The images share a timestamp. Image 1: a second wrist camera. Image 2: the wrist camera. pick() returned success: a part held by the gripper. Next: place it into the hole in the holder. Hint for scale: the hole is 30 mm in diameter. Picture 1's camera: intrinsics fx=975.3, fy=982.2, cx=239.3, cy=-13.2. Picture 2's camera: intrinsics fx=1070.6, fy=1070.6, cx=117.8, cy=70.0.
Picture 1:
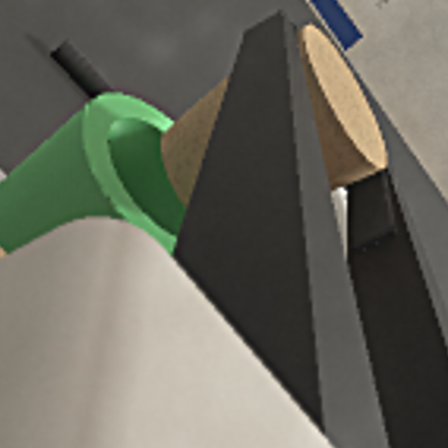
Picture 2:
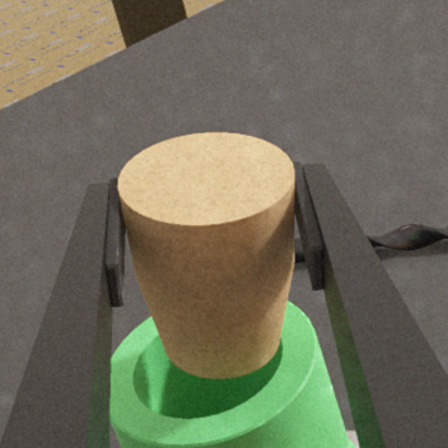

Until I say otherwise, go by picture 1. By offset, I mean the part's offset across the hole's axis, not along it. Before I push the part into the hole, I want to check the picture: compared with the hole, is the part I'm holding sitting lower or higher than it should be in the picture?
lower
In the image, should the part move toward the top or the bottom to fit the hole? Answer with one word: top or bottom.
top
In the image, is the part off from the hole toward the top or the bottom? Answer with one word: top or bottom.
bottom
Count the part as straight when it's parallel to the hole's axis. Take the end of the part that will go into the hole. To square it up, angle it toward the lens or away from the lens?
Away from the lens
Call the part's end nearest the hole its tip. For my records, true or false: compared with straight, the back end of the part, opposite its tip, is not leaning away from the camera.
False
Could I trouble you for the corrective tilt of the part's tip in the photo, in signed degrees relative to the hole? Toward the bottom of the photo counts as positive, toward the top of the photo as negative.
+11°
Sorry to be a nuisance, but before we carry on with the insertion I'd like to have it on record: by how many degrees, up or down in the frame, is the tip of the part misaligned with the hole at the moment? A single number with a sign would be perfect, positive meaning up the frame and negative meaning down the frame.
+11°
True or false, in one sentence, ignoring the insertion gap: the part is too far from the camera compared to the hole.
True, it is too far from the camera.
